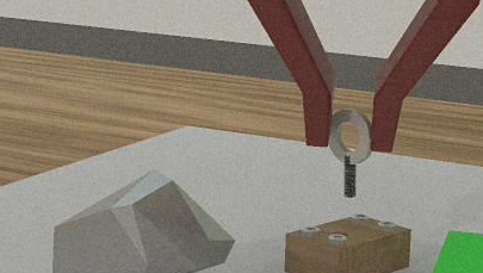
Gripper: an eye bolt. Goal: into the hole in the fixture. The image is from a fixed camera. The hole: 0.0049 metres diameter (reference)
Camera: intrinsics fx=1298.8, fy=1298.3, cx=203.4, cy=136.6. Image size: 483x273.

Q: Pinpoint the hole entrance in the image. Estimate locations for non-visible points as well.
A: (341, 234)
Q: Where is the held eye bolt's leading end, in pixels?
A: (349, 196)
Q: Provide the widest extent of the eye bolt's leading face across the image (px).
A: 13
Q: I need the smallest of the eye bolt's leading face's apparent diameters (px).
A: 3
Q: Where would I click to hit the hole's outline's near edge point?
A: (340, 236)
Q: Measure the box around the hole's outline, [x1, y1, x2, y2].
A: [333, 231, 348, 236]
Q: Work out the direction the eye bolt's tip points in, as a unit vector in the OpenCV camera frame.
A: [0.02, 0.98, 0.19]
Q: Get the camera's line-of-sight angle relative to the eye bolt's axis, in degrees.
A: 76
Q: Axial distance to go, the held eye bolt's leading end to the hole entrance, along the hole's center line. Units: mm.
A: 11 mm
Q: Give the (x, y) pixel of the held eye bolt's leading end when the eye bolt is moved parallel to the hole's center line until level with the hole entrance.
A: (348, 231)
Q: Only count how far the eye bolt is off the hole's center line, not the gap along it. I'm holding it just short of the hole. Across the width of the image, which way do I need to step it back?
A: To the left.
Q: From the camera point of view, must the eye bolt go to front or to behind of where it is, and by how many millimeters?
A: To front, 3 mm
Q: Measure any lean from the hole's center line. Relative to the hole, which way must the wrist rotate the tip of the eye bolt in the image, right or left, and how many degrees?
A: Left, 2 degrees
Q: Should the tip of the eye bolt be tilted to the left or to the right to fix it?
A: The tip should be tilted to the left.
